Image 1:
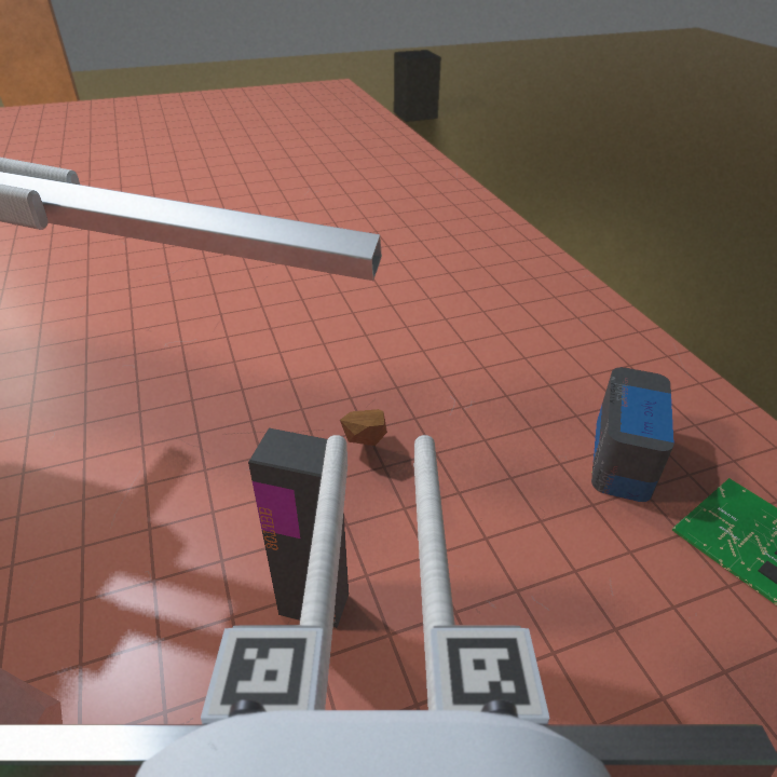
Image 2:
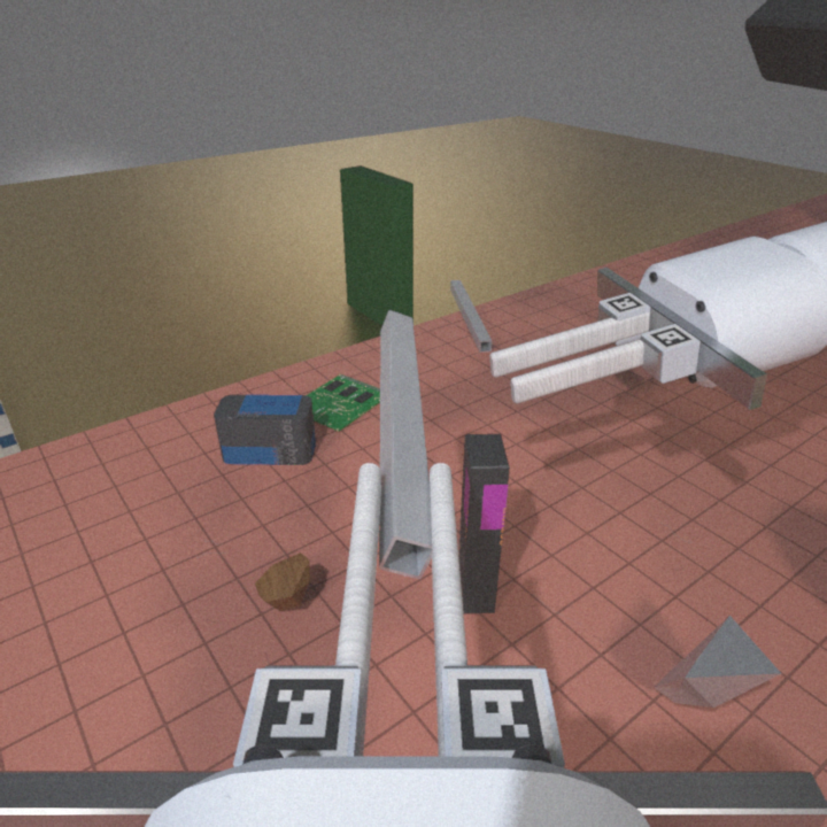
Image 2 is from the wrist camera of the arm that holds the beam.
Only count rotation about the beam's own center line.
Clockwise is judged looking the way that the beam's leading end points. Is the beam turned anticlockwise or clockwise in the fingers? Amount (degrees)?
Clockwise, 21°
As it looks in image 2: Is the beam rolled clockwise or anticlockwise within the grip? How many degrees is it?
Clockwise, 21°
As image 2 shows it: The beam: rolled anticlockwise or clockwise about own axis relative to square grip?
Clockwise
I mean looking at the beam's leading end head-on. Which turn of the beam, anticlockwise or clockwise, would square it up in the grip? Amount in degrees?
Clockwise, 21°
